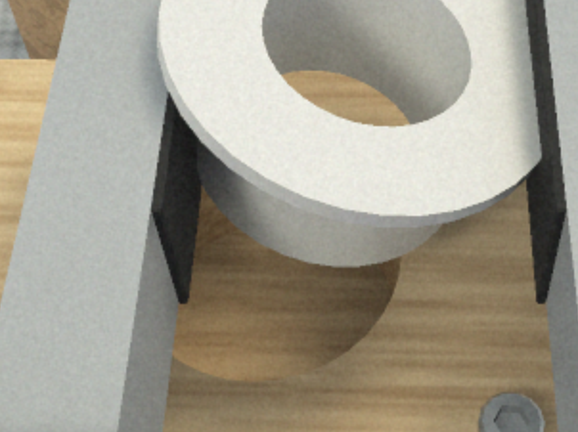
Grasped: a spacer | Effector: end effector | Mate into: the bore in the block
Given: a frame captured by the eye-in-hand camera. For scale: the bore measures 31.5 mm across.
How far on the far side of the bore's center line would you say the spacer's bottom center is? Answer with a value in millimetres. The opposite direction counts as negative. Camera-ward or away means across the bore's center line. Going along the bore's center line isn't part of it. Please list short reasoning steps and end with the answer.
Bottom at (328, 145), bore at (264, 251)
Gap along the axis ≈ 10.0 mm
Pushed straight in, it lands at (331, 193)
Its miss has a component of 49.3 px away from the camera
Scale that way ≈ 7.33 px/mm
Offset = 49.3 / 7.33 = 6.7 mm
Answer: +6.7
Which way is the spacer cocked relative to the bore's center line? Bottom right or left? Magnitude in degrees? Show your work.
Bottom at (328, 145)
10 mm back along its center line: (349, 90)
If it were straight, that would be at (324, 91)
The difference has a component of 25.1 px right
At about 9.41 px/mm, that's 25.1 / 9.41 = 2.7 mm
Its upper end leans asin(2.7 / 10) = 16° that way, so its bottom points left
Answer: Left, 16°
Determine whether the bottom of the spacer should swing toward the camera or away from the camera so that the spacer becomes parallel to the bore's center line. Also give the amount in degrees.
0°
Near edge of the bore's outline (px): (276, 379)
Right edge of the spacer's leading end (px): (457, 150)
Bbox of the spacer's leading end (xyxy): [189, 41, 459, 265]
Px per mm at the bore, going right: 8.8
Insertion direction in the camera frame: [0.00, 0.63, 0.78]
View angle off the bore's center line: 30°
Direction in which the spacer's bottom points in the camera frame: [-0.26, 0.64, 0.72]
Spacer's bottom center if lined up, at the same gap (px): (256, 205)
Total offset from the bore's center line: 10.9 mm
